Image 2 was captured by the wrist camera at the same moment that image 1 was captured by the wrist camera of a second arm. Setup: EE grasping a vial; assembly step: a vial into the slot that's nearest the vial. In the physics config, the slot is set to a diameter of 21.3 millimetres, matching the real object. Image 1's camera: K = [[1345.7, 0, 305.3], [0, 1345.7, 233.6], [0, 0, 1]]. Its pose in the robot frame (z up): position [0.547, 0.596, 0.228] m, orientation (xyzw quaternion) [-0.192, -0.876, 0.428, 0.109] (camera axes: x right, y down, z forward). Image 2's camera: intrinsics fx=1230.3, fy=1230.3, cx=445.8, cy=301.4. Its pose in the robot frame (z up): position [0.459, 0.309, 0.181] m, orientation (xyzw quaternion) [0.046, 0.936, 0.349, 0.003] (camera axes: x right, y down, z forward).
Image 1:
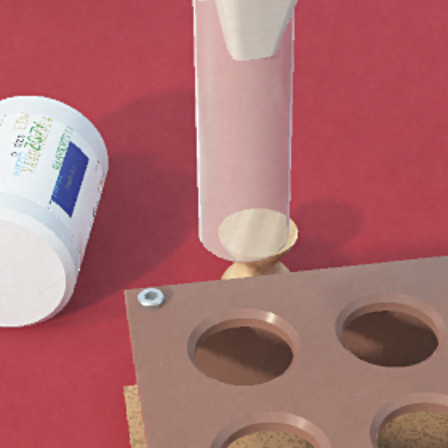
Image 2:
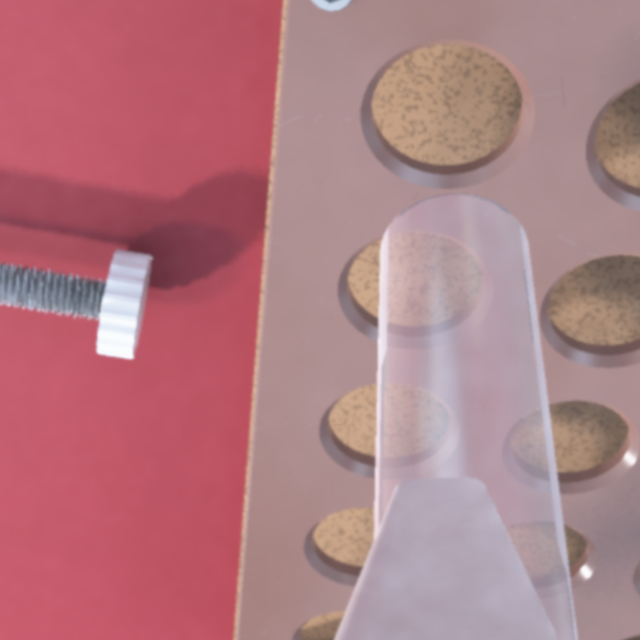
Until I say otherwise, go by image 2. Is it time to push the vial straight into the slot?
Yes. It's lined up and straight, so slide it straight in.
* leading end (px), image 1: [244, 237]
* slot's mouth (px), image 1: [244, 345]
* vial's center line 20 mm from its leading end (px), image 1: [244, 153]
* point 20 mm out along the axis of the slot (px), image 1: [244, 272]
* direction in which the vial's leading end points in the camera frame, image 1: [-0.03, 0.79, 0.61]
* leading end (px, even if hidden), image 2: [454, 248]
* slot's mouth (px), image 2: [447, 117]
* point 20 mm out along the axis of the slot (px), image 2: [452, 203]
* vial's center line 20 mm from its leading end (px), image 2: [460, 363]
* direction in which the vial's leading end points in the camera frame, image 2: [-0.03, -0.65, 0.76]
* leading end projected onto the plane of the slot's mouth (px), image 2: [447, 118]
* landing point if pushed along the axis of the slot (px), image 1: [244, 346]
